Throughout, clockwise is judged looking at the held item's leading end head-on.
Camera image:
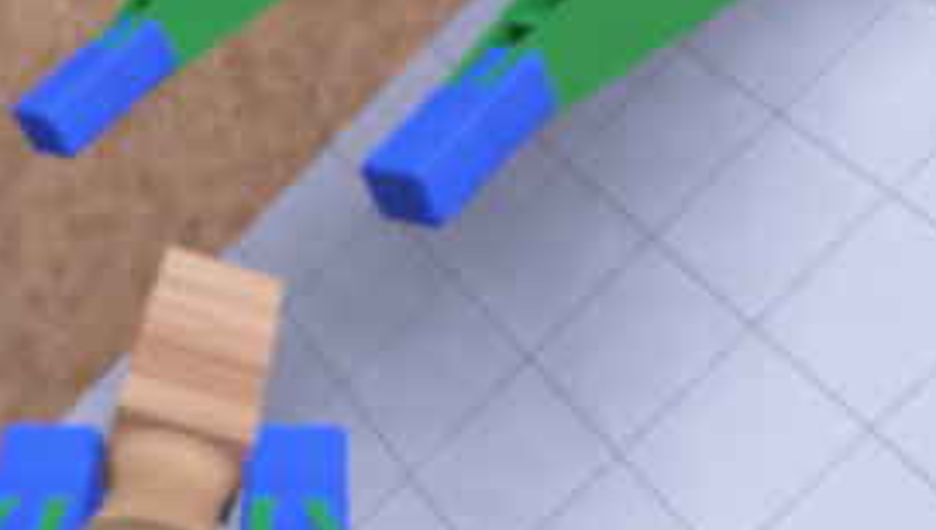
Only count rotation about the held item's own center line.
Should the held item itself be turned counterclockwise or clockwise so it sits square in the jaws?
Clockwise

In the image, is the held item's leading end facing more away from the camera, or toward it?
Away
